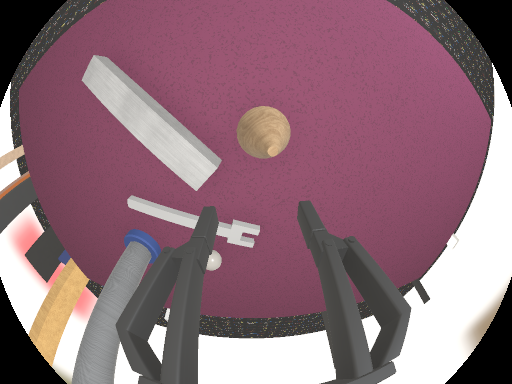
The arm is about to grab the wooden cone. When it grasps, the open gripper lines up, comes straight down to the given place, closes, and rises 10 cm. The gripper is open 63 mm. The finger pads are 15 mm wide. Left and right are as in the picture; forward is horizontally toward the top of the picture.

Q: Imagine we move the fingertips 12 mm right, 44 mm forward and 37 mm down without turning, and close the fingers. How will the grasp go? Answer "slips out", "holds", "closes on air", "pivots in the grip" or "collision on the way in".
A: holds

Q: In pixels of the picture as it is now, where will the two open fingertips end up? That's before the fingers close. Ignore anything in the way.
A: (233, 147) and (305, 144)

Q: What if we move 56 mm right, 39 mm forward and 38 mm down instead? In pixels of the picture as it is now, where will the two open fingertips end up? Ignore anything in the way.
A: (284, 153) and (346, 152)

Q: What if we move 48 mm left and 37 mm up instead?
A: (144, 244) and (231, 247)
